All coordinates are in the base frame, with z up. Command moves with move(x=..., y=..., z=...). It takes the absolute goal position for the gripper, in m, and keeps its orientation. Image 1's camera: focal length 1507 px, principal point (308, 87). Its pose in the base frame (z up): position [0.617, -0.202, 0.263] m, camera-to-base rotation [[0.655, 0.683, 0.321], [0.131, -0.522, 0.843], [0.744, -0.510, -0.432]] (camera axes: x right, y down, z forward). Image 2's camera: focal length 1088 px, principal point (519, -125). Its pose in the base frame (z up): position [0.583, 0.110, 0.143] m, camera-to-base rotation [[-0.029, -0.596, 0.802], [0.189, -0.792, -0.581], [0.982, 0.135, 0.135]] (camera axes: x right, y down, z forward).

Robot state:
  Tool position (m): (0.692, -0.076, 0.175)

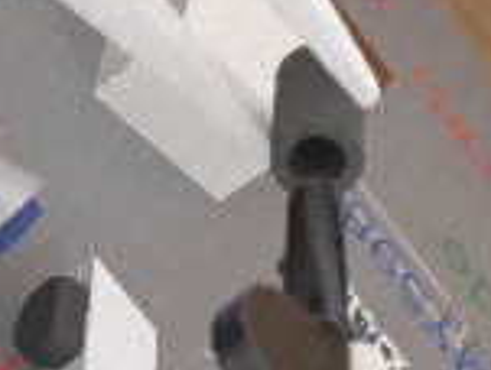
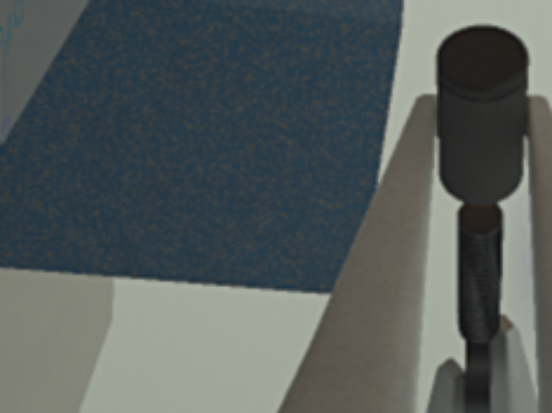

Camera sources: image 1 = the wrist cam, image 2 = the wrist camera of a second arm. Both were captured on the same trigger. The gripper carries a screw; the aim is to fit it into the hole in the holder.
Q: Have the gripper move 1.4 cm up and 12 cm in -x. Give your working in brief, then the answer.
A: Now at (0.692, -0.076, 0.175)
Move by (-0.120, 0.000, 0.014)
x: 0.692 - 0.120 = 0.572
y: -0.076 + 0.000 = -0.076
z: 0.175 + 0.014 = 0.189
Answer: move(x=0.572, y=-0.076, z=0.189)
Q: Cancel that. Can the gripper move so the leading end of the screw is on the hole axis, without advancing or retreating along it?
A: move(x=0.692, y=-0.076, z=0.175)
